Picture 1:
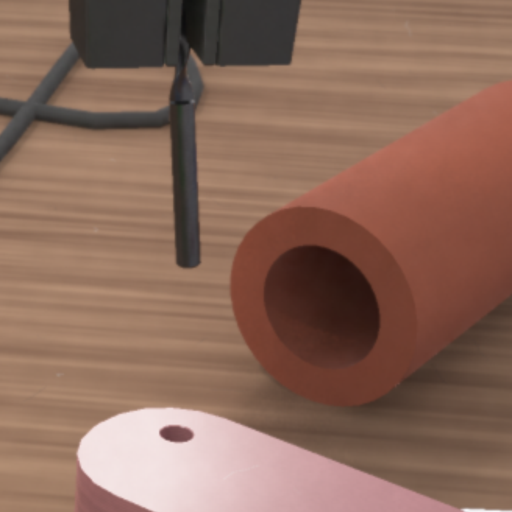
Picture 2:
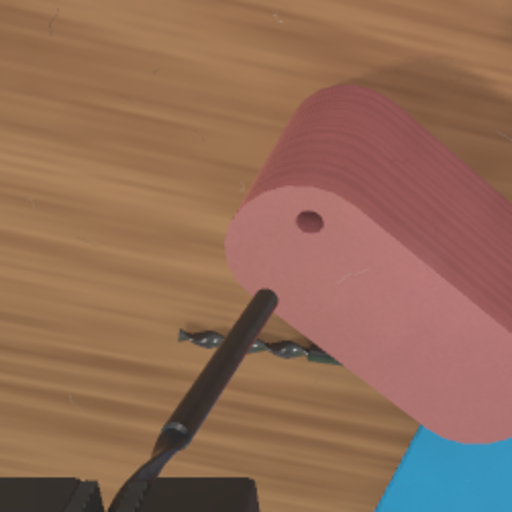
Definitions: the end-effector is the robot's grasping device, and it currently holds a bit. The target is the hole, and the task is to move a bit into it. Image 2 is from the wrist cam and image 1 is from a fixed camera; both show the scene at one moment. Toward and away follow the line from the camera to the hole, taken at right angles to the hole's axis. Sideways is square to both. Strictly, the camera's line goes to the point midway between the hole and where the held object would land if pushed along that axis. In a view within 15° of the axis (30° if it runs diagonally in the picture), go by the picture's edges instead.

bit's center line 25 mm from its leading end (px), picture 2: (161, 457)
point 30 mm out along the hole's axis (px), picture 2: (237, 387)
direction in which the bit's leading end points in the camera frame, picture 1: [0.06, 0.96, 0.26]
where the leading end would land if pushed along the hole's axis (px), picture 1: (178, 410)
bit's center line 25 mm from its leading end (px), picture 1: (181, 82)
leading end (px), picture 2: (267, 298)
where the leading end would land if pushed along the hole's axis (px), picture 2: (316, 189)
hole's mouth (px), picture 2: (309, 222)
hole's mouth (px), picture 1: (176, 433)
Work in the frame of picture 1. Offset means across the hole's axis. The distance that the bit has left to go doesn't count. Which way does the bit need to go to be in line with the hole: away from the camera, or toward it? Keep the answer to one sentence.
It needs to go toward the camera.
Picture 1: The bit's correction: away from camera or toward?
Toward the camera.
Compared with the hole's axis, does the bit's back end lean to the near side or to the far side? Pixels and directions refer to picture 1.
far side
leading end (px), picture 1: (188, 265)
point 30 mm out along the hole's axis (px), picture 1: (190, 231)
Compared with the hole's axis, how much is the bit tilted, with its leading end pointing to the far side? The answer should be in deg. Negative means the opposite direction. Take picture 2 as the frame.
+6.0
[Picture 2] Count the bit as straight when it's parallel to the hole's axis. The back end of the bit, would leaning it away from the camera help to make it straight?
Yes
